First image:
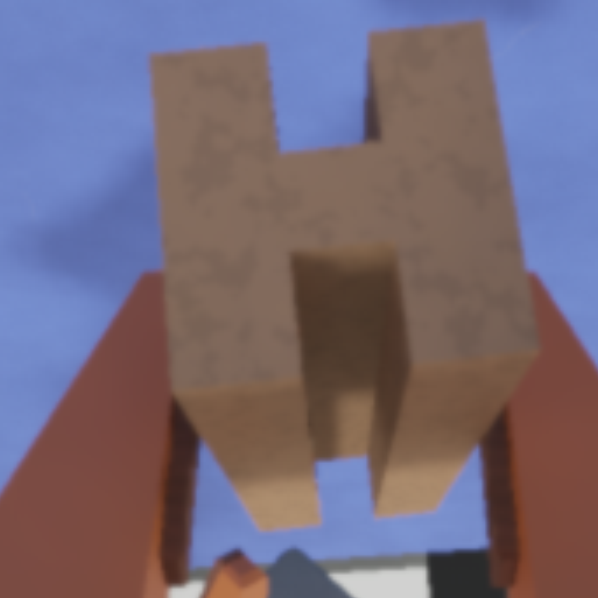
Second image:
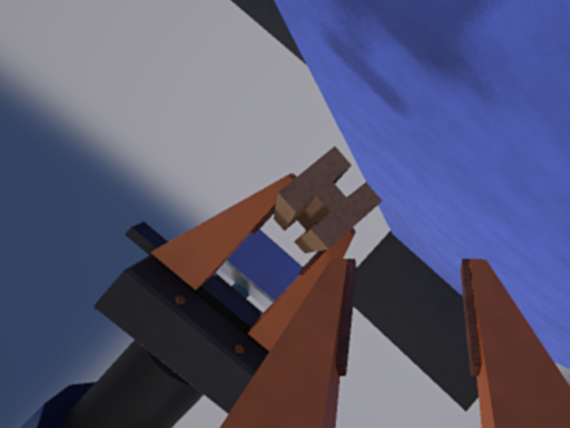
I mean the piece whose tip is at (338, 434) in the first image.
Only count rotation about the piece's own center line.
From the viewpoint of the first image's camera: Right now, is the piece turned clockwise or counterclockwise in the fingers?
counterclockwise
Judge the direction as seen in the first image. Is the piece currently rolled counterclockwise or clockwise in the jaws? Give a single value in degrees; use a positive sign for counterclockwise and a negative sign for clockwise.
+6
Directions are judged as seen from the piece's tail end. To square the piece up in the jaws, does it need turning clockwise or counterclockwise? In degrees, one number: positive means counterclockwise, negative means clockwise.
-6
